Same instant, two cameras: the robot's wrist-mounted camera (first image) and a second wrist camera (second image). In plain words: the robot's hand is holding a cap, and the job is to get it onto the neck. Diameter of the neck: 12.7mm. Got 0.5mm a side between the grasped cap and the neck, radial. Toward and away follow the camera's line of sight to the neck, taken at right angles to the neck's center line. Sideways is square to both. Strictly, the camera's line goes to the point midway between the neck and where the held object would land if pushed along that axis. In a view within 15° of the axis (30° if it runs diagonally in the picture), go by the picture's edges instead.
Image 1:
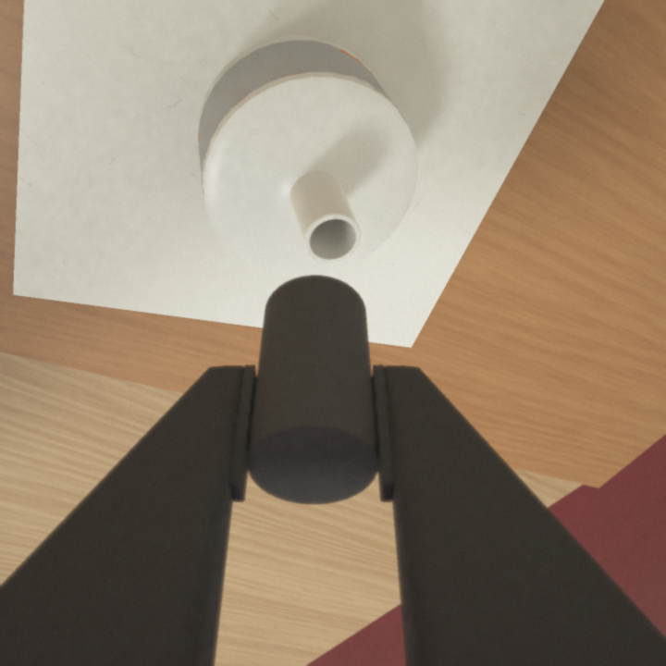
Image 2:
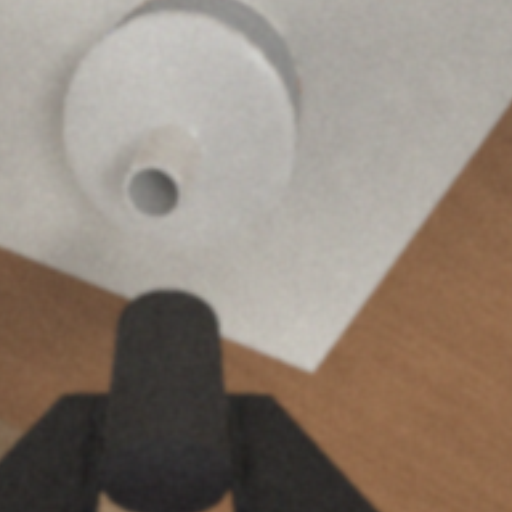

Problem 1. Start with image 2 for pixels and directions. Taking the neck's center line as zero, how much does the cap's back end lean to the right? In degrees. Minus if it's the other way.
11

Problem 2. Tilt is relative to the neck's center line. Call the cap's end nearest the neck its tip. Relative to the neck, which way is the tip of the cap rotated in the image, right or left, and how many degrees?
Left, 11 degrees

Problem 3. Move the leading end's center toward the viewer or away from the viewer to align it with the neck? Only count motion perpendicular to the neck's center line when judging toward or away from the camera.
Toward

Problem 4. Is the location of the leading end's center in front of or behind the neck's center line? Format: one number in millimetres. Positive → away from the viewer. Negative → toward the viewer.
3.7

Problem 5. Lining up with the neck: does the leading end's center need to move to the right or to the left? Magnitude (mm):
Left, 11.9 mm

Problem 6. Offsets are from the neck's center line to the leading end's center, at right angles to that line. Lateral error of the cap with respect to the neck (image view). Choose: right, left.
Right

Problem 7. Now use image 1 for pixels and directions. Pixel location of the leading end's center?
[315, 314]

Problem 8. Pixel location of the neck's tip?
[332, 239]

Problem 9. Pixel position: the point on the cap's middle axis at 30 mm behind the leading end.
[313, 459]

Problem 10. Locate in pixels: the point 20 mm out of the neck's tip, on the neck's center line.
[353, 296]

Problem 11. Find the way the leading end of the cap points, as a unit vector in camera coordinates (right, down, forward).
[0.00, -0.67, 0.74]

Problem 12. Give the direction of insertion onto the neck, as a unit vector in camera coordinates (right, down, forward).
[-0.19, -0.66, 0.72]

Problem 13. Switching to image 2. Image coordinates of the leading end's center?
[168, 329]

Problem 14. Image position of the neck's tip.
[153, 193]

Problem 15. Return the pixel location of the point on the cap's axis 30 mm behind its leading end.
[165, 473]

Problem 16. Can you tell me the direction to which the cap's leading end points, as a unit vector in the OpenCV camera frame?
[0.00, -0.67, 0.74]

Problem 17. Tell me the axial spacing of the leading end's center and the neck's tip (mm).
32.9 mm

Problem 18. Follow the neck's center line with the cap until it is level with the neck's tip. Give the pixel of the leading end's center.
[201, 231]

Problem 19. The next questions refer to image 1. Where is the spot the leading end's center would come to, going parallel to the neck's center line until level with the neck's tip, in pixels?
[286, 214]

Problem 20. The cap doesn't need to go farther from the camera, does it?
Yes, it does.

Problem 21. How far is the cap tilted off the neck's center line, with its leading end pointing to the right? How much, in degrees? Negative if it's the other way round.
11
